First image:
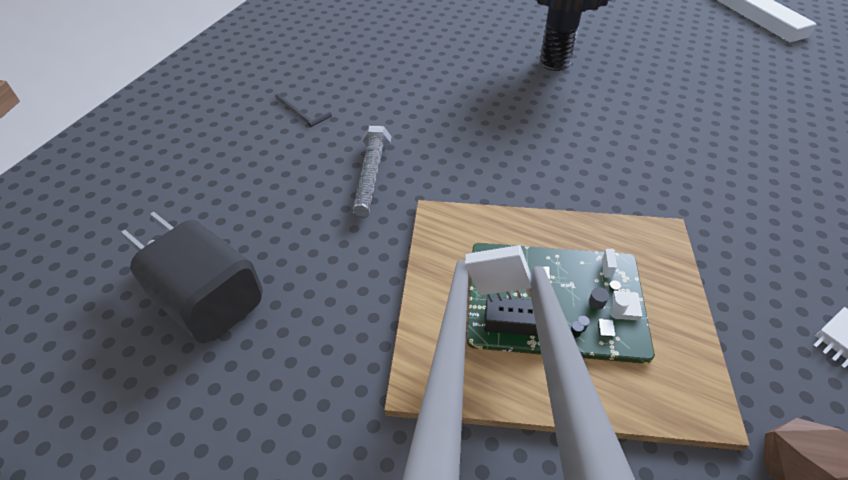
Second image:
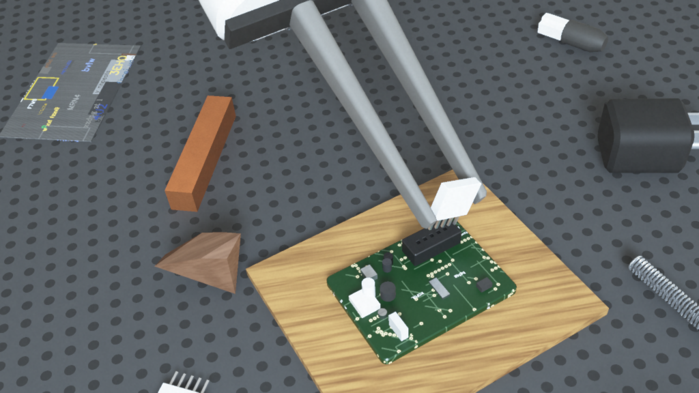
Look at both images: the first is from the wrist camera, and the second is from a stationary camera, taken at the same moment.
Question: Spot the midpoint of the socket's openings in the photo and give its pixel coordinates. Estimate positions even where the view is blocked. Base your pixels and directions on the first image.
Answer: (520, 310)
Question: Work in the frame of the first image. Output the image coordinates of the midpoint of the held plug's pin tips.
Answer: (510, 298)
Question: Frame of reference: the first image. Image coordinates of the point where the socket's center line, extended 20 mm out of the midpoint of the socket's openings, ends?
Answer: (528, 277)
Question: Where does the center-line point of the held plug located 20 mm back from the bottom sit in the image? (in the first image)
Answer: (495, 263)
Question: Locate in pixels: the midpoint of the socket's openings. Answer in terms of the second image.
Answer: (431, 235)
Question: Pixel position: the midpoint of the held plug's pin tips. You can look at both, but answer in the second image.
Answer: (442, 226)
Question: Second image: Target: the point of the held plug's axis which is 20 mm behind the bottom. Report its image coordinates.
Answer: (458, 191)
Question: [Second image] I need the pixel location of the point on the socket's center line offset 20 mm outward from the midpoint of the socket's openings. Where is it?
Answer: (432, 204)
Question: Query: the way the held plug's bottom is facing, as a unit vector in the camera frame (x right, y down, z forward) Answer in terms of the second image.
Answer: [-0.26, 0.76, 0.59]
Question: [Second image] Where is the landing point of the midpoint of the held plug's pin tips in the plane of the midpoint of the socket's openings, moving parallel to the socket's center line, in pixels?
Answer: (441, 233)
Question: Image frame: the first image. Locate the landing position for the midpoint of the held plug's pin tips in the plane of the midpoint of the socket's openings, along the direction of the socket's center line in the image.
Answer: (509, 305)
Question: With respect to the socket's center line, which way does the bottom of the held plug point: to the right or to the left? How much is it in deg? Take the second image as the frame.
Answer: left, 18°
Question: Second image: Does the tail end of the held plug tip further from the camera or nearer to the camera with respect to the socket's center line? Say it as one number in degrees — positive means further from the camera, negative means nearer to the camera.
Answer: +12
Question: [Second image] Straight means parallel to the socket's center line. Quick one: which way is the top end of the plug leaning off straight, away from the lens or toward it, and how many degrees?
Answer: Away from the lens, 12°
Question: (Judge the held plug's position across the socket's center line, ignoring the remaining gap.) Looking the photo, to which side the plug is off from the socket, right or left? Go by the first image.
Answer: Left
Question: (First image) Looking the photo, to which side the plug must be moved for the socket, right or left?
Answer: Right
